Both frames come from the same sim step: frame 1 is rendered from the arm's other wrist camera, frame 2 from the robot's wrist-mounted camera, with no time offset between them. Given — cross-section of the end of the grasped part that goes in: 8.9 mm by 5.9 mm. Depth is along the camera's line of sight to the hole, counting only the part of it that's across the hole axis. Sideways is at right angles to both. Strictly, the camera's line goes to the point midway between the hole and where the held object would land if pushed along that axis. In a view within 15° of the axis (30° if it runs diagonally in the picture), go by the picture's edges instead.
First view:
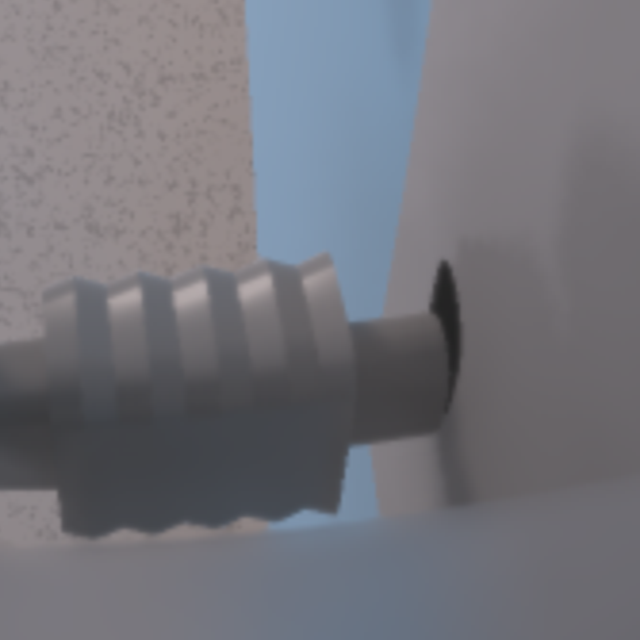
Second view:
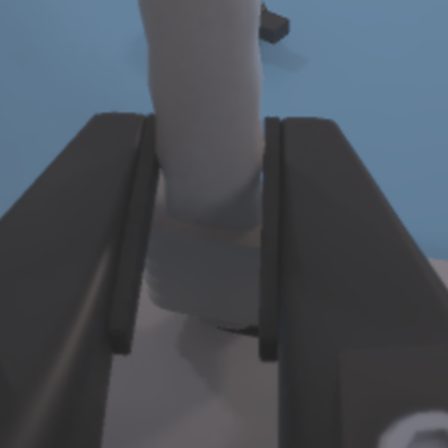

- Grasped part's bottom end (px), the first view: (434, 373)
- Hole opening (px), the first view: (443, 338)
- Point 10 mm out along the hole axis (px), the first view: (272, 352)
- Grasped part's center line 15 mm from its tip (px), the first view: (181, 405)
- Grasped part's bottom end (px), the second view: (225, 310)
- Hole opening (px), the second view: (247, 311)
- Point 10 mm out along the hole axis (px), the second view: (245, 266)
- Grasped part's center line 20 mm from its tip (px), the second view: (216, 219)
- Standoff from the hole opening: 0.0 cm
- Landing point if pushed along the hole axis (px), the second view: (225, 311)
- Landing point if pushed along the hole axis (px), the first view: (439, 372)
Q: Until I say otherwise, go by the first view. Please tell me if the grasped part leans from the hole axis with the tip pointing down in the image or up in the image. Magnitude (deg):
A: 3 deg up
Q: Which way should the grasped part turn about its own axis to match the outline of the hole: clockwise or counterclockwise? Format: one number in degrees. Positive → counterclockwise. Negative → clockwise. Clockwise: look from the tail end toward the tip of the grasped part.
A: -4
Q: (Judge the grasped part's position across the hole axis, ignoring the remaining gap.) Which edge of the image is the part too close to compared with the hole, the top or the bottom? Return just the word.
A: bottom
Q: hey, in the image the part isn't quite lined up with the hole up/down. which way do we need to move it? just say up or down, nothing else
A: up
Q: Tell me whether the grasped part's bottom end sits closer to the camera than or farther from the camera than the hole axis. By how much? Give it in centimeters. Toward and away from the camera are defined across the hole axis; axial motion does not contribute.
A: 0.2 cm farther
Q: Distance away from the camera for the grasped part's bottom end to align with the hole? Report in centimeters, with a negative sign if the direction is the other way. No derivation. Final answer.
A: -0.2
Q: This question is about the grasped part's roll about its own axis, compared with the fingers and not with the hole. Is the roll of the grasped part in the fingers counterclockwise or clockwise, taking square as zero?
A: Clockwise
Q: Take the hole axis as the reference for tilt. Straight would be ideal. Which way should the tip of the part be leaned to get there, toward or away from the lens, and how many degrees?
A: Toward the lens, 2°
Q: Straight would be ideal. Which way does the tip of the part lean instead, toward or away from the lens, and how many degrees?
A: Away from the lens, 2°
